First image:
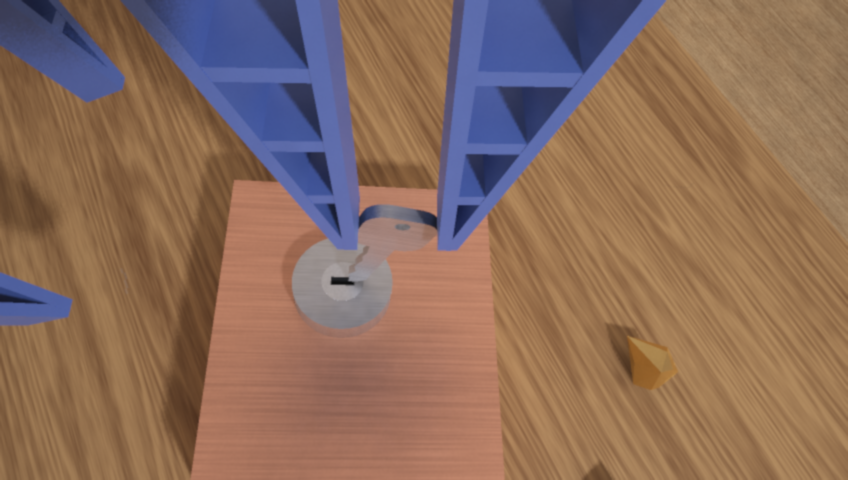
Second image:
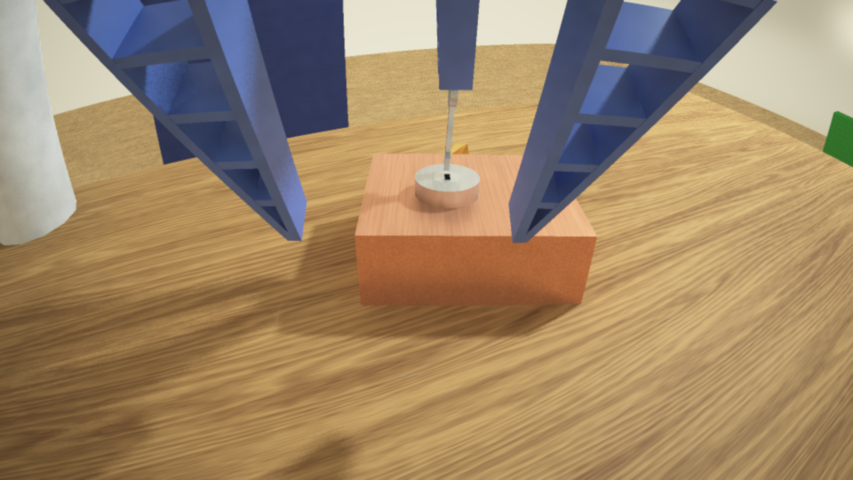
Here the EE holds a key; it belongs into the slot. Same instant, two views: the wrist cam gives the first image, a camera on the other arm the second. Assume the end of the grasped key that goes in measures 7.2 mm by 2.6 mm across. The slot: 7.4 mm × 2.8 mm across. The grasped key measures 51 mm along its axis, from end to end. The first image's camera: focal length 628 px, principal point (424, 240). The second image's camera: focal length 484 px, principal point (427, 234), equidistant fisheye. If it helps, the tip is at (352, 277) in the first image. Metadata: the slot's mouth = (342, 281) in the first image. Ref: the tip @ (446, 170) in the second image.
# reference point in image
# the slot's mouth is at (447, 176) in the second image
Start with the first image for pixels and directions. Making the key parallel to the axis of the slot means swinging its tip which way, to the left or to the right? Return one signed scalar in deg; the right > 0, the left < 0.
15

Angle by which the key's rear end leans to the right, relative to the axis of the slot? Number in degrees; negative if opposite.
15

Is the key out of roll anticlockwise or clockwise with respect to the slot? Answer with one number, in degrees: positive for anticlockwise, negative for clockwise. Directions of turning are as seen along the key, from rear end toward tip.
0

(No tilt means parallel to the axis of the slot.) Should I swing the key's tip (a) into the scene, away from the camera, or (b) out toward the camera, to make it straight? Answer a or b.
b

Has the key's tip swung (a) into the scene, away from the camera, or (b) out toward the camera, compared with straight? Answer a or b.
a
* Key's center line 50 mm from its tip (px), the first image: (407, 215)
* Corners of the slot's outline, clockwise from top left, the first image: (331, 276), (354, 277), (354, 285), (330, 284)
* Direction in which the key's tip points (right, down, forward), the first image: [-0.37, 0.35, 0.86]
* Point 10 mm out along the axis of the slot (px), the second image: (447, 158)
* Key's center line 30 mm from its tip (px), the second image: (451, 109)
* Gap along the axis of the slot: 2.2 mm
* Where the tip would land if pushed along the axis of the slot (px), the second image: (446, 174)
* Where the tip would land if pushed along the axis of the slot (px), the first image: (352, 280)

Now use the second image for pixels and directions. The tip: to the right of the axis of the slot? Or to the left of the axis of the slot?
Left

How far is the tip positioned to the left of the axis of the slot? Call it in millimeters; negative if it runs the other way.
0.7

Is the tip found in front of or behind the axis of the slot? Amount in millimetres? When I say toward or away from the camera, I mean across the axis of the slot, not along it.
Behind, 2.9 mm

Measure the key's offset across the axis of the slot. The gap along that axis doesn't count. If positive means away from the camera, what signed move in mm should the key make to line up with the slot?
-2.9 mm
